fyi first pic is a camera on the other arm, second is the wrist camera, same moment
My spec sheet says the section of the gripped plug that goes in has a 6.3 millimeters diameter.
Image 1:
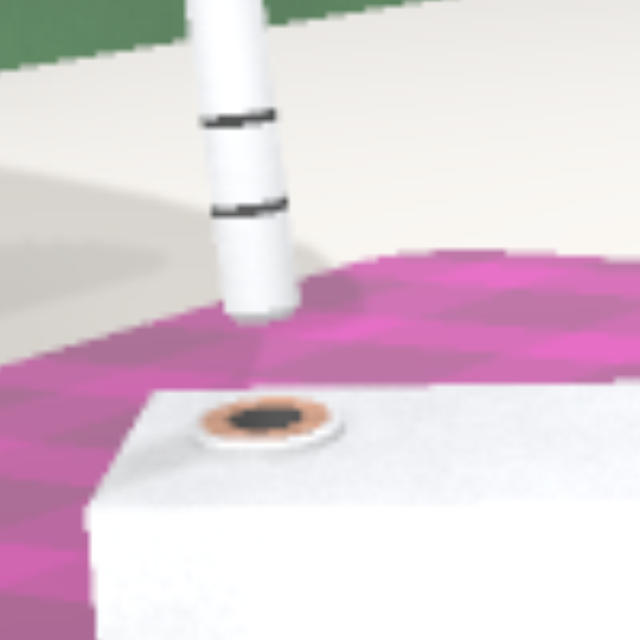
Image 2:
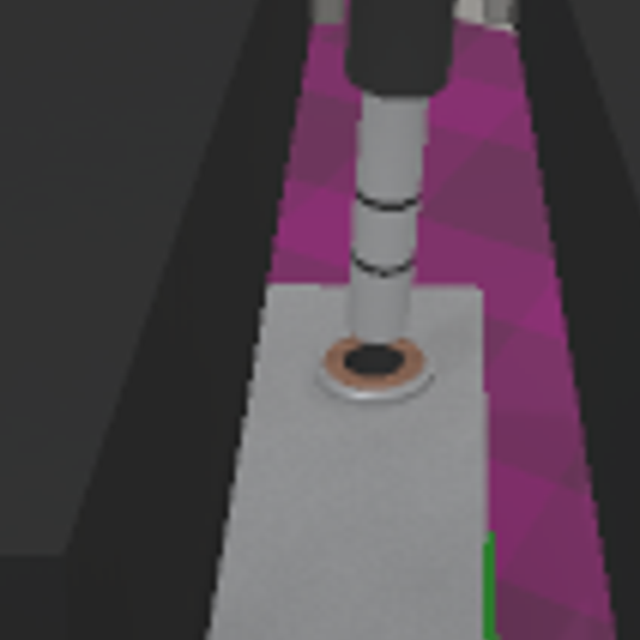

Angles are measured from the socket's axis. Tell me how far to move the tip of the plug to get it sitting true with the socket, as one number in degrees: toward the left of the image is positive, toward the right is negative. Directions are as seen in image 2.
-4.0°

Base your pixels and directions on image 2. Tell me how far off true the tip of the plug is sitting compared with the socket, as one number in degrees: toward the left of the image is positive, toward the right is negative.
4.0°

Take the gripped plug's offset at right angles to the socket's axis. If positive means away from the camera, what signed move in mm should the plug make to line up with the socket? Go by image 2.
+6 mm

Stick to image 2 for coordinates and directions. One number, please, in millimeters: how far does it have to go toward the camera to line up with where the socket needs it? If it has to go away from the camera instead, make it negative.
-6 mm

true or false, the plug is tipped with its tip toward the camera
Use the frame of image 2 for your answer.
false

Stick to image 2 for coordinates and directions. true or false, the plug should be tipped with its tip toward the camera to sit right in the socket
true

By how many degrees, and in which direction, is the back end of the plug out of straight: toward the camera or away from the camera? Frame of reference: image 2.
7.4°, toward the camera
